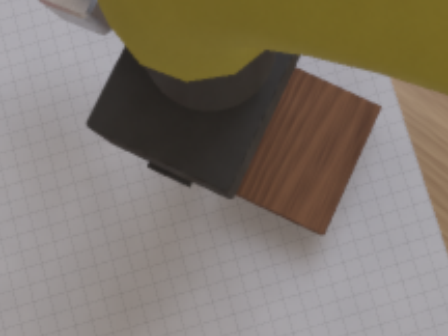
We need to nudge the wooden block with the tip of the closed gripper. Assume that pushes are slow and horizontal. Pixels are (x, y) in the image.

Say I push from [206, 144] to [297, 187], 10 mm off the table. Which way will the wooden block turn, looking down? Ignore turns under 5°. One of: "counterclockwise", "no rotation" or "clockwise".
counterclockwise
